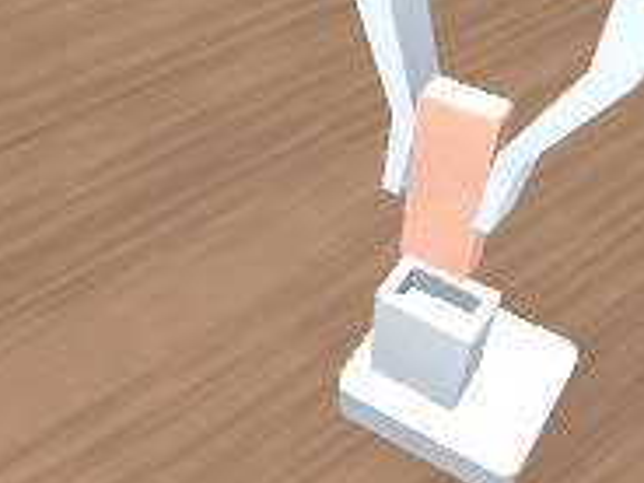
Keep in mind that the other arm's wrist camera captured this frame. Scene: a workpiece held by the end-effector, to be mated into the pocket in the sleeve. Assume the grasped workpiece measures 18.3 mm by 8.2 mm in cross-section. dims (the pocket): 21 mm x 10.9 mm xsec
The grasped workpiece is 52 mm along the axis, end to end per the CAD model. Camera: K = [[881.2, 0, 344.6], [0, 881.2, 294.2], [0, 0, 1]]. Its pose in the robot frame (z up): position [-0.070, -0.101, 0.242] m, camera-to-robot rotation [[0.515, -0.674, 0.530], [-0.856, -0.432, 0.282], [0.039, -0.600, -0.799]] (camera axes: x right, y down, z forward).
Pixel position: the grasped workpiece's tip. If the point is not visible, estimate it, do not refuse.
(439,259)
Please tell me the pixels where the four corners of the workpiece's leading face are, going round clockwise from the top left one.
(416,238), (474,263), (463,280), (404,254)
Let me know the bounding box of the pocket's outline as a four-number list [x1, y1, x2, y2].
[395, 265, 482, 325]
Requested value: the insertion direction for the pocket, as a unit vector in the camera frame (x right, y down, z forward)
[-0.04, 0.60, 0.80]
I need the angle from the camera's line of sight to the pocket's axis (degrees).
38
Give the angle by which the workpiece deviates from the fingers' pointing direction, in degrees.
22
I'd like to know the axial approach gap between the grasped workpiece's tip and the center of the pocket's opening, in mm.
20
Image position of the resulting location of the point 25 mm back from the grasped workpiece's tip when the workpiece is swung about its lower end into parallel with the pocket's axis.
(453,190)
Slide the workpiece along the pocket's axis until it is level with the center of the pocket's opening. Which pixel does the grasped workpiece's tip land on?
(430,305)
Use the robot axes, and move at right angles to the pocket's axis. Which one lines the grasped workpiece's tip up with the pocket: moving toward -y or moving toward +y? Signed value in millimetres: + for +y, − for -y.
0
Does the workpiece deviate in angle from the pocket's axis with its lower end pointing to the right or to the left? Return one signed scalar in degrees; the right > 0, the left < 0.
+1
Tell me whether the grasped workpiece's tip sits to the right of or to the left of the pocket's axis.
left
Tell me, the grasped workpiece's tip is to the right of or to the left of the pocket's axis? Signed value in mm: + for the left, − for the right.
+2
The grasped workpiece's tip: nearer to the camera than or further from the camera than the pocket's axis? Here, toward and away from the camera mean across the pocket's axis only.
nearer
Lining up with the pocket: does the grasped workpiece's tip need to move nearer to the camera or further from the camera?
further
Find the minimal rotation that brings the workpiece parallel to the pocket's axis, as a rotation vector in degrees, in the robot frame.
[1, 0, 0]
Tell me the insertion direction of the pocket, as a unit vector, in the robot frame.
[0.00, 0.00, -1.00]
